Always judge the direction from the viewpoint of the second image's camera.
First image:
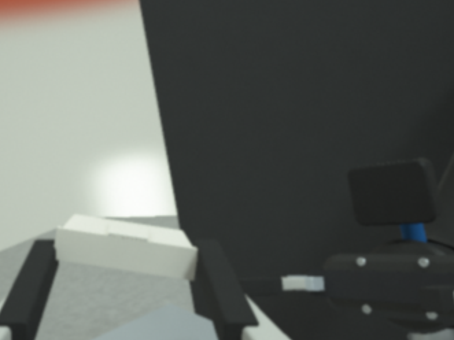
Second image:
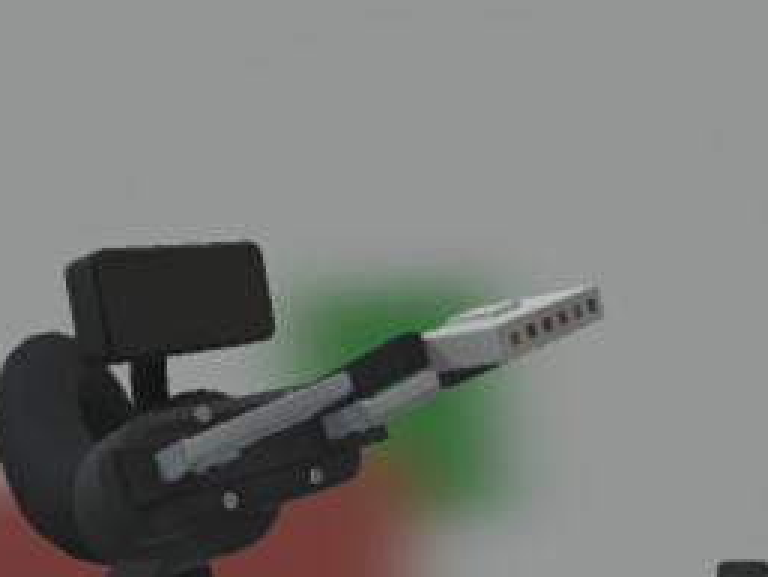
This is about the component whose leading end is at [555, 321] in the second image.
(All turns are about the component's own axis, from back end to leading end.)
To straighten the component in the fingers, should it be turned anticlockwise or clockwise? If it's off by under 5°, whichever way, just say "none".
Clockwise
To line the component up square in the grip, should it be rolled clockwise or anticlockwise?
Clockwise
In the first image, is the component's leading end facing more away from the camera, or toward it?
Away
